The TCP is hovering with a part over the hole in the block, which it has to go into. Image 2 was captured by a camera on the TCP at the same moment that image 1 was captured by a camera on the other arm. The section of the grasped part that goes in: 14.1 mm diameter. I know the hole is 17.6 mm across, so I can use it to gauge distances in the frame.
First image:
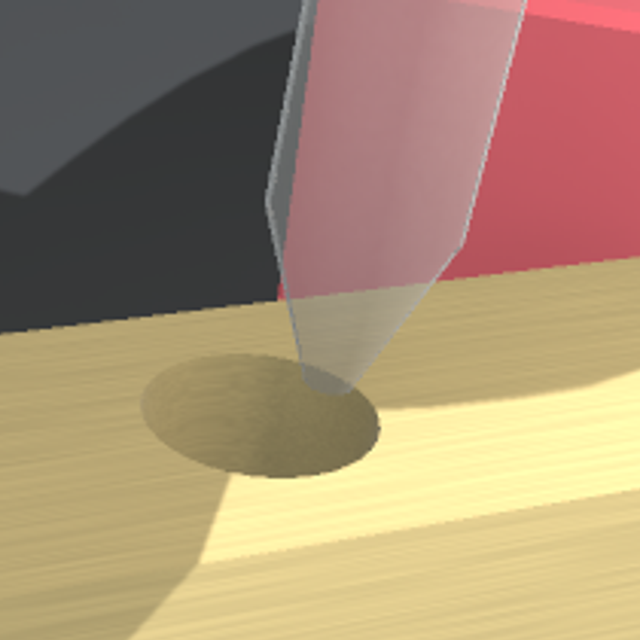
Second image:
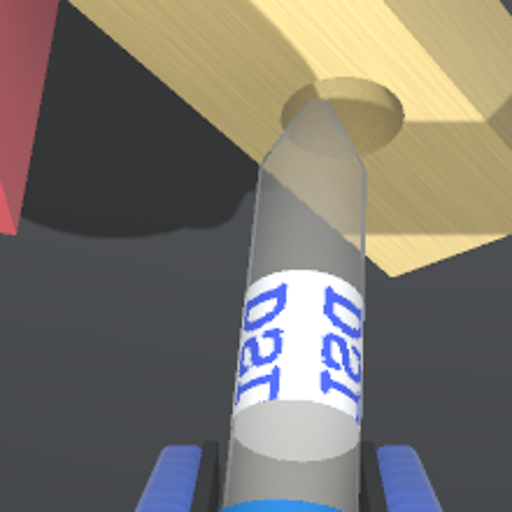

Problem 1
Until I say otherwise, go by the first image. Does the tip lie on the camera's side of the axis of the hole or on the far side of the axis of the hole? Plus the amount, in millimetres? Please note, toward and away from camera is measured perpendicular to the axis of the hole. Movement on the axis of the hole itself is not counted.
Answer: Far side, 3 mm
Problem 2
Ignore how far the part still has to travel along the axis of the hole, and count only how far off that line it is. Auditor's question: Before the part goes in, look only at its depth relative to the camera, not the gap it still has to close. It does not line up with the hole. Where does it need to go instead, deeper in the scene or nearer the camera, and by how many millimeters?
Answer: Nearer the camera, 3 mm
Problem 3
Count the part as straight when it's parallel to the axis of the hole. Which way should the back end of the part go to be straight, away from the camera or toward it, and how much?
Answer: Toward the camera, 3 degrees.
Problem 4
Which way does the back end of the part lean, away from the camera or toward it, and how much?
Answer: Away from the camera, 3 degrees.
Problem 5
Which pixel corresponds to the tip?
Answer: (327, 383)
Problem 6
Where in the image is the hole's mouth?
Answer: (260, 413)
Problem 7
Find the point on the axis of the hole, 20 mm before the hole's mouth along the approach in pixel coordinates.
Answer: (296, 147)
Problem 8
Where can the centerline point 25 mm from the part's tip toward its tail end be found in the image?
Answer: (405, 39)
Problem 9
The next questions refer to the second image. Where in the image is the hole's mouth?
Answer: (342, 119)
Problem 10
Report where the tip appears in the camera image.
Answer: (317, 106)
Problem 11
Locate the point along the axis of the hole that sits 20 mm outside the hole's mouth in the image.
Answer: (346, 234)
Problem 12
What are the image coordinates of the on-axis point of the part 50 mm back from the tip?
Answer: (295, 432)
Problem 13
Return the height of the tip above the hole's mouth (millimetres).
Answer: 1 mm
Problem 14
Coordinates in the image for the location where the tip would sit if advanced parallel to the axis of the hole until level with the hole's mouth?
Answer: (317, 99)
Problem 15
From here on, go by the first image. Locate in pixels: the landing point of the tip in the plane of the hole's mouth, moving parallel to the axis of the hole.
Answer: (325, 399)
